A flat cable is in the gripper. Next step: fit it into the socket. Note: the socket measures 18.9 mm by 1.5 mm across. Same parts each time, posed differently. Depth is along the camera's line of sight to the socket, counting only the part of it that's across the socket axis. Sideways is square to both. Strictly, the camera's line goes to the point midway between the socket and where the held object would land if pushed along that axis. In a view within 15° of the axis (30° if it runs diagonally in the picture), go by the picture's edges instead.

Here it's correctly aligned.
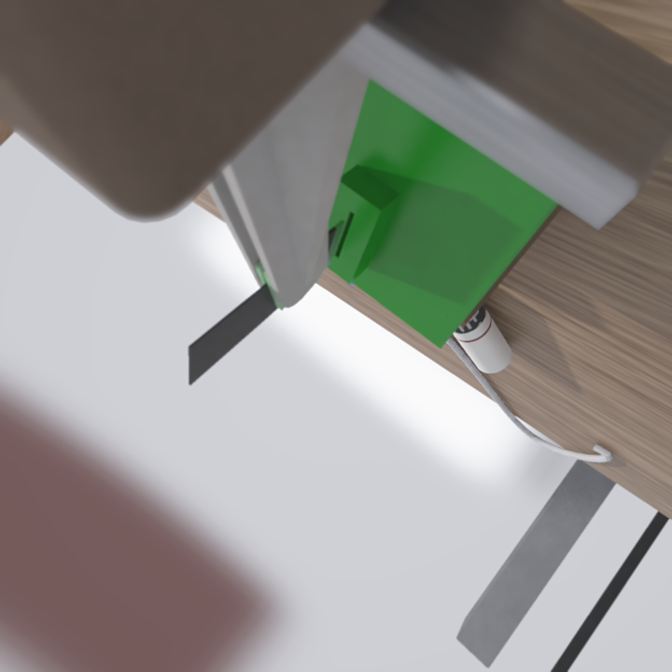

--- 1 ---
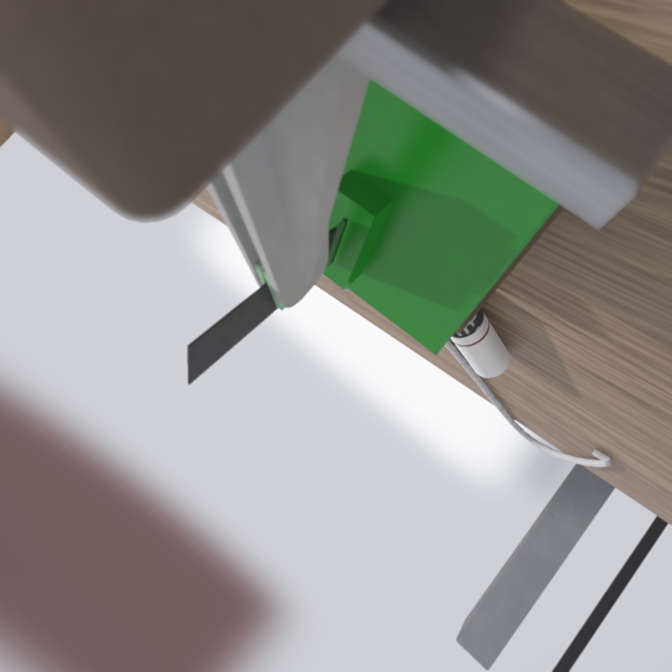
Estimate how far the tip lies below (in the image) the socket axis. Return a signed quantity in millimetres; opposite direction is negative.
0.1

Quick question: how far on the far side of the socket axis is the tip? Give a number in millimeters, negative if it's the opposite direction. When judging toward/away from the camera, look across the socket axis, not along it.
0.0

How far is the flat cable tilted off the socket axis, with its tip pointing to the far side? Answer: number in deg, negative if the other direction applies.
0

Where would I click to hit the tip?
(336, 243)

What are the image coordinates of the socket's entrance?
(337, 241)

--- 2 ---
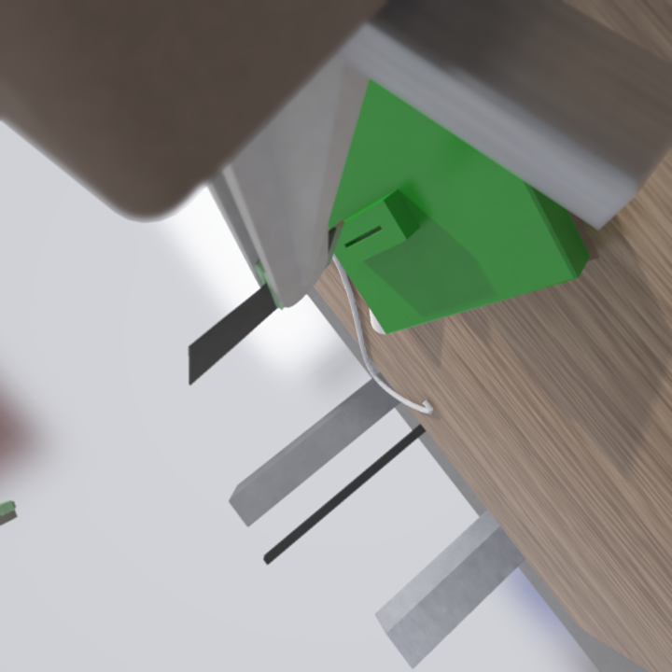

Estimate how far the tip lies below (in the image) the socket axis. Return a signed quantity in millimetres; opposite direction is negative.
-4.0

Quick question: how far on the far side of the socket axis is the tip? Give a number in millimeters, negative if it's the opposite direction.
-16.5

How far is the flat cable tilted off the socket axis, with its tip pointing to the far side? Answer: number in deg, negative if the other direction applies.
-4

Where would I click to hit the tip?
(335, 242)

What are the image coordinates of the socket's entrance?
(362, 237)

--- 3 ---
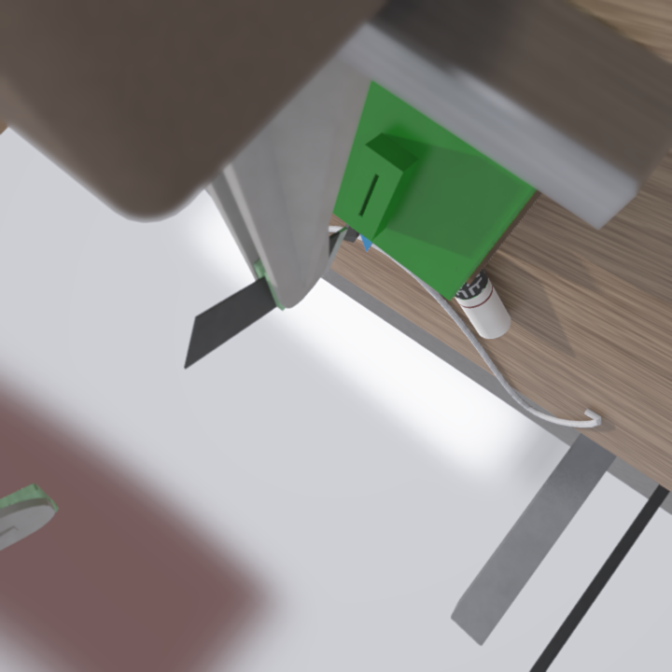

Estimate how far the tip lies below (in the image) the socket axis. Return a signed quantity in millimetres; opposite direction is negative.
6.6

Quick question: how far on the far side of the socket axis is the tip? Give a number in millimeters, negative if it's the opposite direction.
-6.0

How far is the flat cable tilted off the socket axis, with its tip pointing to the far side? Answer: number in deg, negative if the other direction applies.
9

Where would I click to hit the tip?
(335, 251)

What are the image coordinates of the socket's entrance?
(368, 196)

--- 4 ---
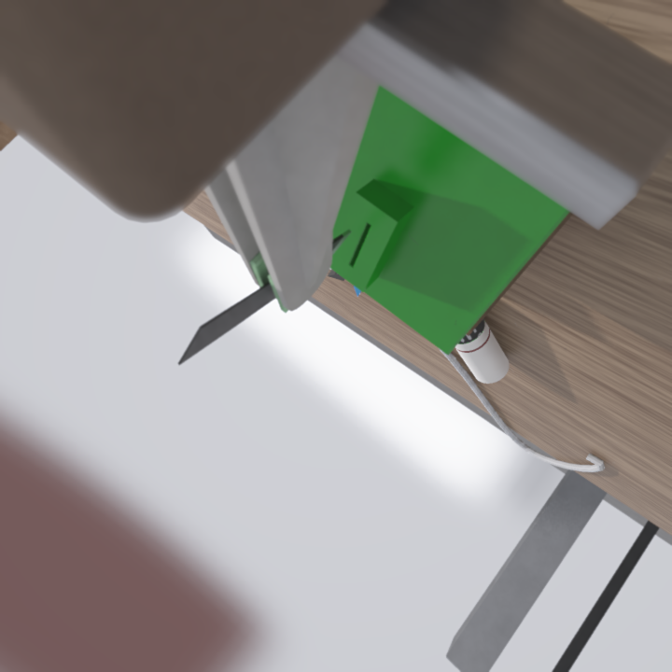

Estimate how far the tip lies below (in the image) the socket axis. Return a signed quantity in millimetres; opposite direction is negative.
-4.1

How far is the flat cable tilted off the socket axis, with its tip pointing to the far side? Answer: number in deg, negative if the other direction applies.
6

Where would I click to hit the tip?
(334, 249)

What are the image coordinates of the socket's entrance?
(359, 246)

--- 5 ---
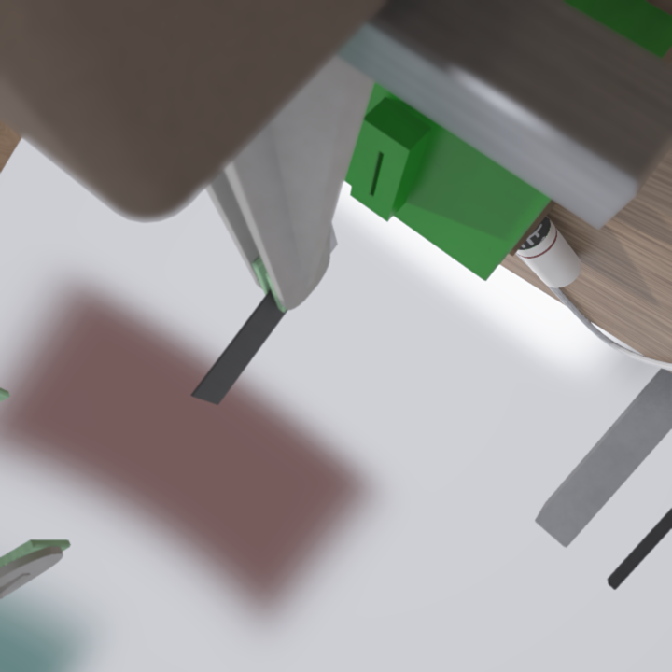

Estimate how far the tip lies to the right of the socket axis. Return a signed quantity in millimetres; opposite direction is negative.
1.8

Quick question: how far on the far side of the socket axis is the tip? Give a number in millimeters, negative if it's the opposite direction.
1.9

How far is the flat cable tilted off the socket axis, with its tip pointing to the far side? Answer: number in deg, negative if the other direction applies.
-10

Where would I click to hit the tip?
(332, 229)

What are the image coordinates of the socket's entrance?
(376, 175)

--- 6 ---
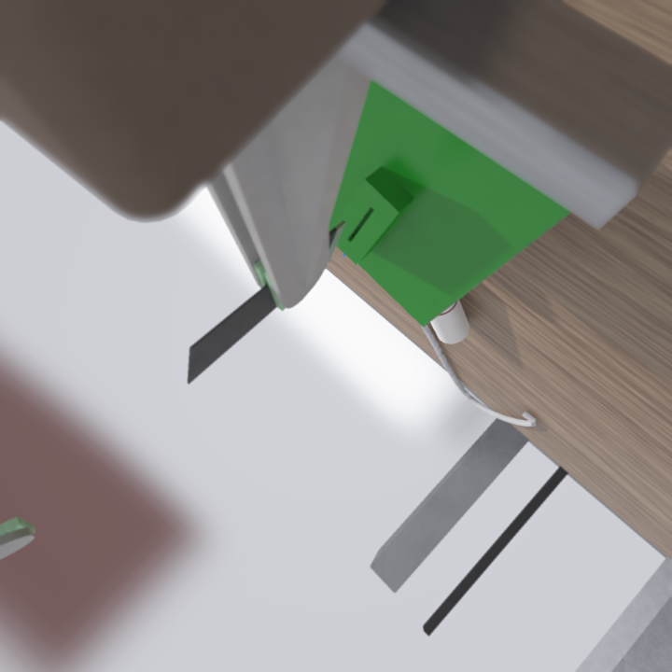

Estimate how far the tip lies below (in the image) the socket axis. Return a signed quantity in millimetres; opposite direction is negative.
-0.9

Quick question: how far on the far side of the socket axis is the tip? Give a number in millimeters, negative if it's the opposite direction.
-13.8

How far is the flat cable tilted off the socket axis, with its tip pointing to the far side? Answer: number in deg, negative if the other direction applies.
0

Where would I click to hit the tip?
(335, 242)

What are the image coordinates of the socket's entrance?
(360, 225)
